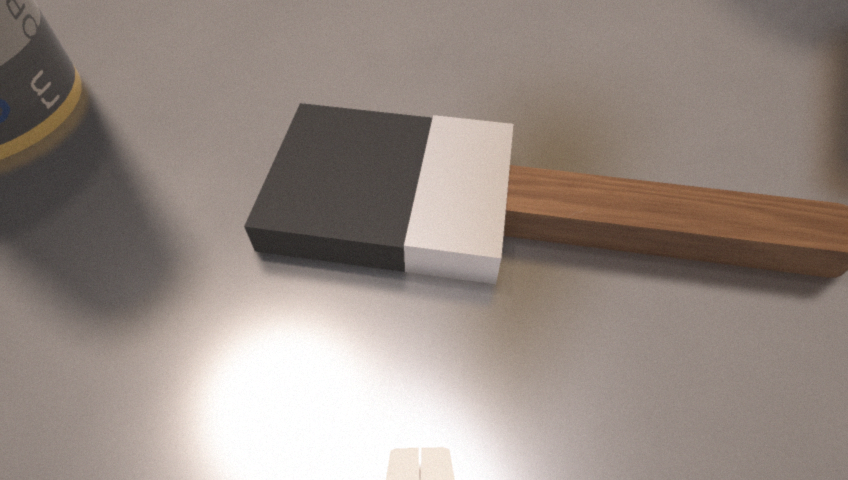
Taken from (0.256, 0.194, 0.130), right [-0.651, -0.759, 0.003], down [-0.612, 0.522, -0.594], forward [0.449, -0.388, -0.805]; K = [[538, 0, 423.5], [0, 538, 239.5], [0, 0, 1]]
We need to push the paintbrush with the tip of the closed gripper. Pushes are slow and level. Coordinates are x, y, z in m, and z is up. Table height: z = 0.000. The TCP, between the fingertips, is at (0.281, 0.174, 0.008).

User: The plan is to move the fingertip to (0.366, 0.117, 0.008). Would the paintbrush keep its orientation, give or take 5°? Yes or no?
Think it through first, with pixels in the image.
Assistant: The push goes from (419, 453) to (383, 130).
In the image, it goes mostly up.
The center of mass is at (490, 197). Projected to the push's height, it's at (491, 193).
The push's line passes left of the center of mass.
Pushing up, left of the center of mass, turns it clockwise.
Answer: No

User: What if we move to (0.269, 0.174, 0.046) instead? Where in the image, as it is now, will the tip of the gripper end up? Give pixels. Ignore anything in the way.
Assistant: (468, 445)
